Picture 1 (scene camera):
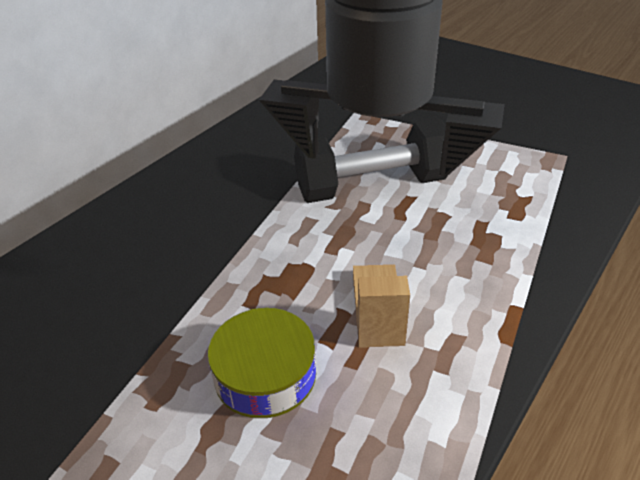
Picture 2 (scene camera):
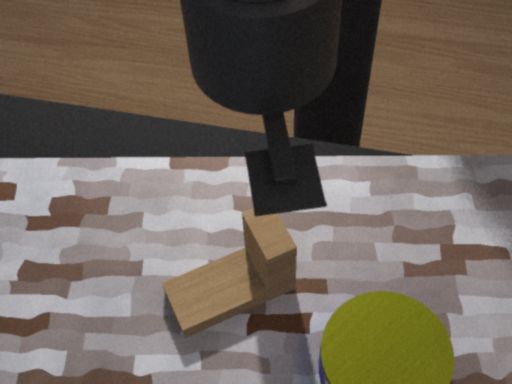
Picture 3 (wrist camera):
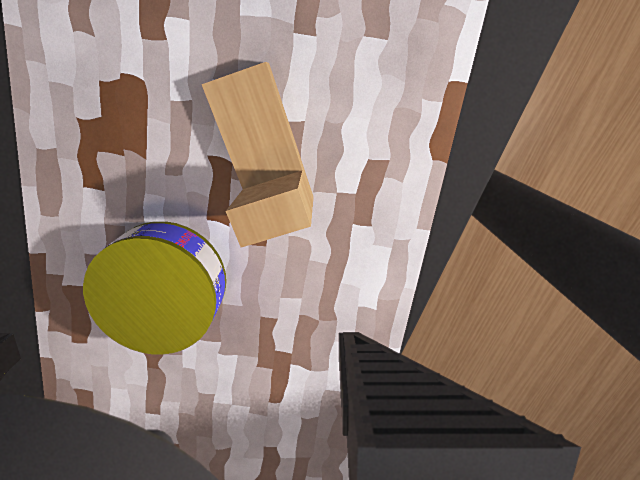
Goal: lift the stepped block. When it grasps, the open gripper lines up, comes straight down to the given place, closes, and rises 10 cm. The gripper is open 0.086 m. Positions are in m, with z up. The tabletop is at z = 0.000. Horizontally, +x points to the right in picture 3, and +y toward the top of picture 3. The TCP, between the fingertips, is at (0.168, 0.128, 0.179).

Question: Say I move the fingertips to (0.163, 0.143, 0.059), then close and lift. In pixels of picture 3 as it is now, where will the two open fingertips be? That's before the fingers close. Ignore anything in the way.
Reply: (159, 188) and (322, 187)

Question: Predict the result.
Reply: A finger catches its edge, and pushes it aside.
